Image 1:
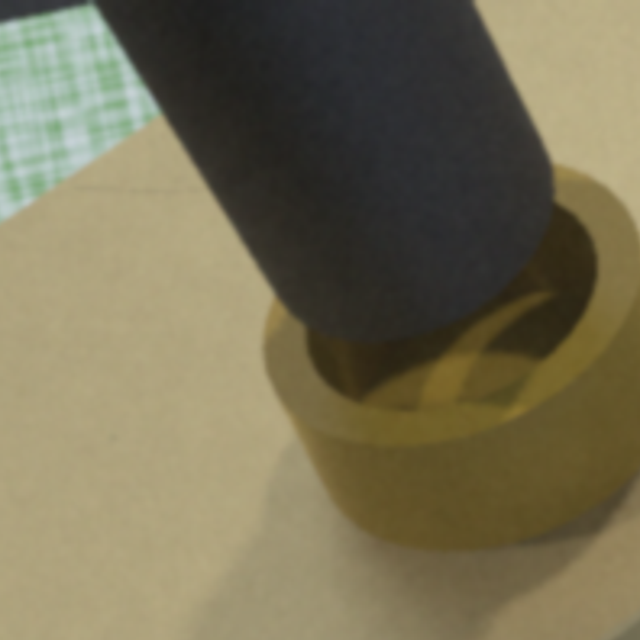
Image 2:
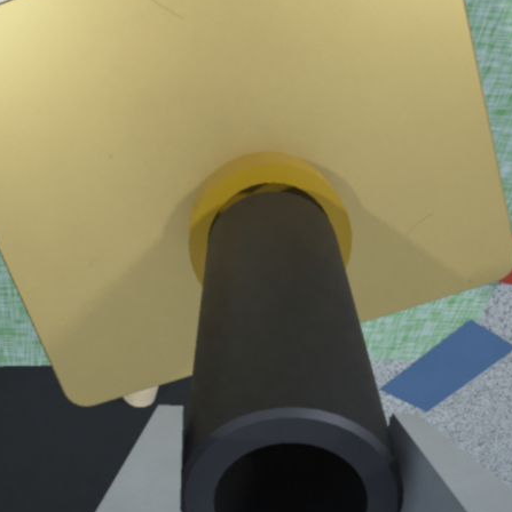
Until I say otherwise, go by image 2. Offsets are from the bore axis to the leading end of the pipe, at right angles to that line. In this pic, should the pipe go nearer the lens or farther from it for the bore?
Farther

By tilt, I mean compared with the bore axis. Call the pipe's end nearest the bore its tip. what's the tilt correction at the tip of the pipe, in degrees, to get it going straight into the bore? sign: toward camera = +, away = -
-5°

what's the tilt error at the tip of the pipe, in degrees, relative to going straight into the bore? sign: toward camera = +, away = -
+5°

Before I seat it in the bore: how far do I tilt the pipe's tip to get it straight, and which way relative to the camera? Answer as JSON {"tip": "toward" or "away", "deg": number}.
{"tip": "away", "deg": 5}

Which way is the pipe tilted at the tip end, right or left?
Right

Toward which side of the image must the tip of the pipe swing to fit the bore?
Left

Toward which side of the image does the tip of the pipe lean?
Right
